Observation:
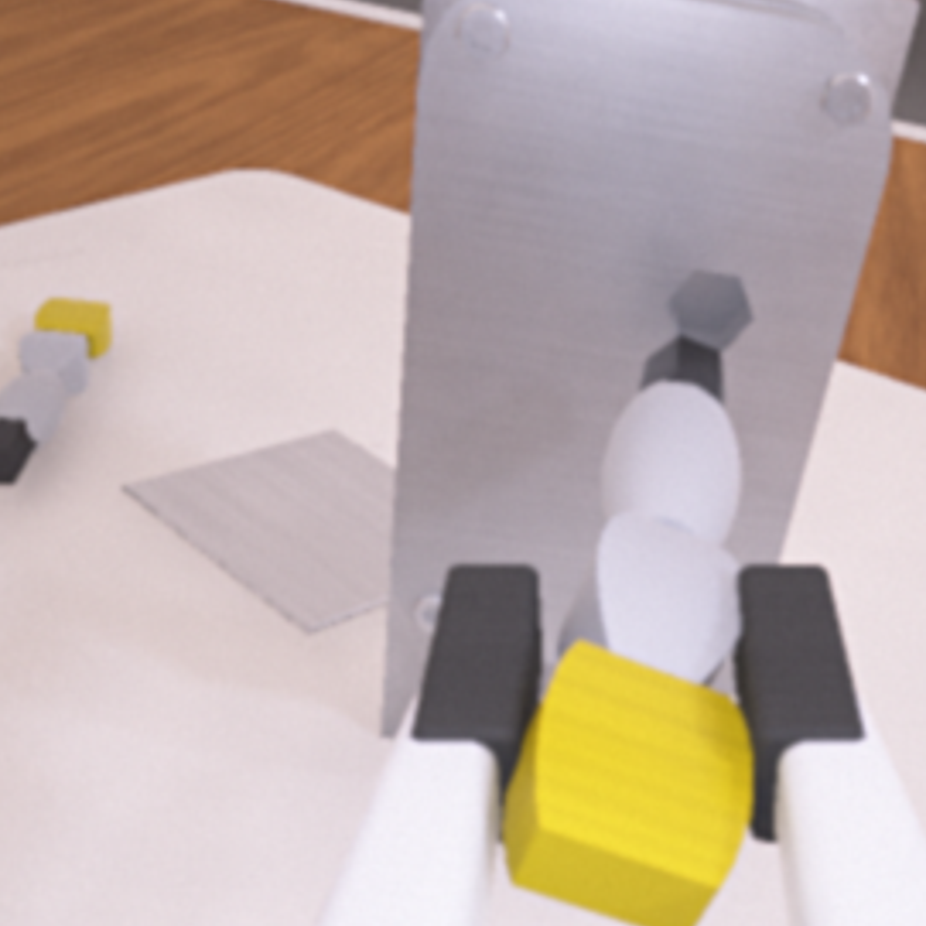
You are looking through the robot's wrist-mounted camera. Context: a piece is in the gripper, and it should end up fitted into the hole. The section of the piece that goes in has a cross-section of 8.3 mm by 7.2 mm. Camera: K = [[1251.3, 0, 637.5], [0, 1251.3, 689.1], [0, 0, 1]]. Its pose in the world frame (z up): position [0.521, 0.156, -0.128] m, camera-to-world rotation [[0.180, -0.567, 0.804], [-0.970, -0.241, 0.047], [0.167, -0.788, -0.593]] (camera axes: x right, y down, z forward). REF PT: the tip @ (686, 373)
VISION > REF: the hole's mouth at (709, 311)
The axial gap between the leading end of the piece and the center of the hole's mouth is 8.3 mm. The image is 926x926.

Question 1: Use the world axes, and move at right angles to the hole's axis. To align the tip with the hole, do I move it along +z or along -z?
+z

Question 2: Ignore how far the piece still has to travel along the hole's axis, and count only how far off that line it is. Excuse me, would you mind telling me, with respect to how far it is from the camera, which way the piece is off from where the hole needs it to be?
Too far from the camera

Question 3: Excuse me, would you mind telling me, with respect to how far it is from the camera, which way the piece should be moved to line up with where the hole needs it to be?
Nearer the camera

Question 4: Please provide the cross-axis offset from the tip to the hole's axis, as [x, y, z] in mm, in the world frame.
[0.4, -2.0, 3.4]

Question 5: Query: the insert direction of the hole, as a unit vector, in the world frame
[0.98, 0.18, 0.00]

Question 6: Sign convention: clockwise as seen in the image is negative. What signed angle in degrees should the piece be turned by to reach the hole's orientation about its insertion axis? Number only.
12

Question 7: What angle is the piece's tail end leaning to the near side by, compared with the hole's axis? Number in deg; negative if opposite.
0

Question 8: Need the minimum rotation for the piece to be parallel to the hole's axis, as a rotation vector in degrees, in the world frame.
[0, 2, 5]

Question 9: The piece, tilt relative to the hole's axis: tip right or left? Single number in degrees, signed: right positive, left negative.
5

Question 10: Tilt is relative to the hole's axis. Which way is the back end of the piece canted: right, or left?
It's canted left.
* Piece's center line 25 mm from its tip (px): (668, 502)
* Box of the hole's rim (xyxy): [667, 270, 752, 351]
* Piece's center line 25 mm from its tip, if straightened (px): (695, 498)
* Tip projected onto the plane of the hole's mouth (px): (683, 340)
